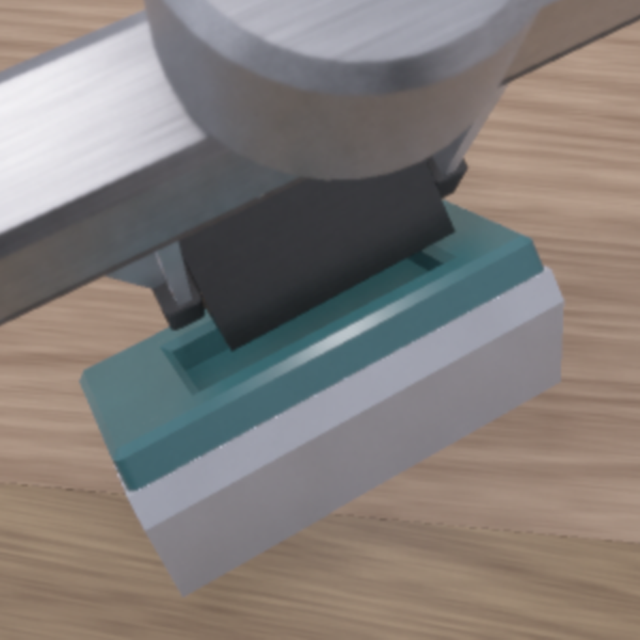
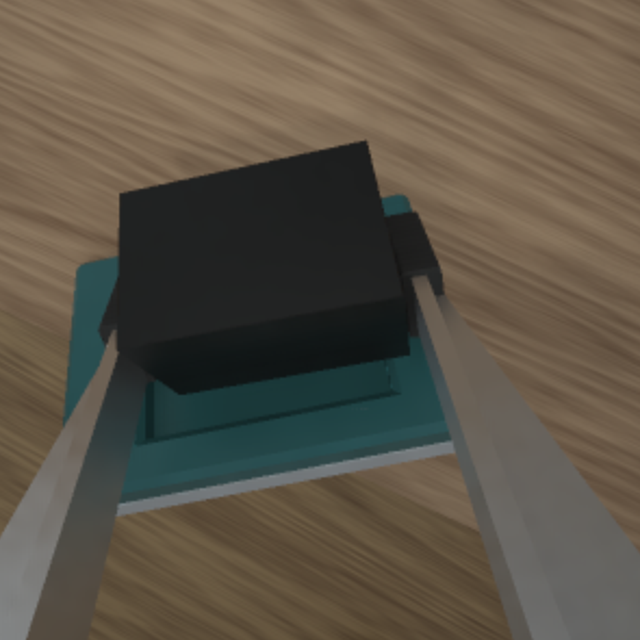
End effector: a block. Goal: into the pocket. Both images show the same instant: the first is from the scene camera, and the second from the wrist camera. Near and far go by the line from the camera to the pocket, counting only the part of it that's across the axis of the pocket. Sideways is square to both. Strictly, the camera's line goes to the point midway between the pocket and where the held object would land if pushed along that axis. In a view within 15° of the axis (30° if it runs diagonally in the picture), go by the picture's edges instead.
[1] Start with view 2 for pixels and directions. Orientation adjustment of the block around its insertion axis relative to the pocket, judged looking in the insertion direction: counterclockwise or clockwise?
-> counterclockwise
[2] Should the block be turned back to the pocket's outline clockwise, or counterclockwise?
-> counterclockwise
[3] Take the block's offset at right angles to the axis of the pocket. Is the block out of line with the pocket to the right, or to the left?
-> right
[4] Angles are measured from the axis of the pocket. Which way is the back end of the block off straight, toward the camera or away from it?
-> Toward the camera, by 6°.
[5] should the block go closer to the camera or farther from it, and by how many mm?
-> closer to the camera, 2.2 mm
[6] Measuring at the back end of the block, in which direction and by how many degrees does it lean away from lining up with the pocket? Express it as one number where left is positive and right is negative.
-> +3°
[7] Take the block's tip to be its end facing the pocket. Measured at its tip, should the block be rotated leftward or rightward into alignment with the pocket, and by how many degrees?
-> Leftward, 3°
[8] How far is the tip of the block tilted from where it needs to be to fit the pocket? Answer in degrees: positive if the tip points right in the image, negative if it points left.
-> +3°
